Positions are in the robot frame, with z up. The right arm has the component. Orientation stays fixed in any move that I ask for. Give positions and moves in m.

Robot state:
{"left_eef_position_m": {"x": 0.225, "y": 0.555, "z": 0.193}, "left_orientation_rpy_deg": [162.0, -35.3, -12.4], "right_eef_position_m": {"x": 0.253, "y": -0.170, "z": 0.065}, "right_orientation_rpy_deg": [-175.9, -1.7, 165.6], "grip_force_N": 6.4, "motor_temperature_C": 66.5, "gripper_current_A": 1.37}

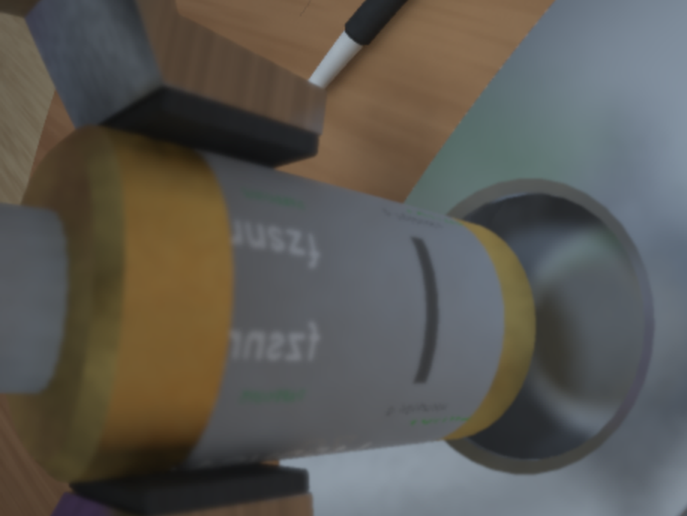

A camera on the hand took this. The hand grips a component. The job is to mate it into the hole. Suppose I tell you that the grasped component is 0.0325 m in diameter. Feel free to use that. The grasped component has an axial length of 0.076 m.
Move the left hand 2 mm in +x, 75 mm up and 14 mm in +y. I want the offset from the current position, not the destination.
{"x": 0.002, "y": 0.014, "z": 0.075}
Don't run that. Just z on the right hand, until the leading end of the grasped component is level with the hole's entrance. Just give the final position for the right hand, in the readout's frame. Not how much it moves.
{"x": 0.253, "y": -0.170, "z": 0.060}
